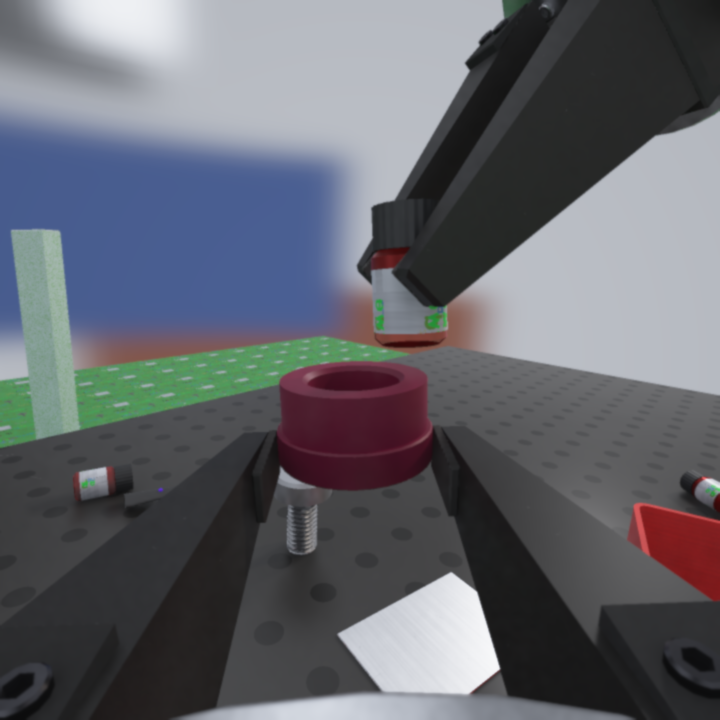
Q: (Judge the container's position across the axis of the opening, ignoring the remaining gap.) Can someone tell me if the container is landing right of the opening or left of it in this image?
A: It's landing right of it.
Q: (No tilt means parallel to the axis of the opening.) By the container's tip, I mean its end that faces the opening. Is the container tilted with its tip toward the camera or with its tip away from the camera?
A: It's tilted 3° with its tip toward the camera.
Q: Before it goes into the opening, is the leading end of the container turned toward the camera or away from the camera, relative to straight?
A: toward
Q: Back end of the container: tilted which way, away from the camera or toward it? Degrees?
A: Away from the camera, 3°
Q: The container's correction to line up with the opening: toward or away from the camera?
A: Toward
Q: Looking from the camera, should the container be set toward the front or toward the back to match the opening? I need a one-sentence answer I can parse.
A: It should be set toward the front.
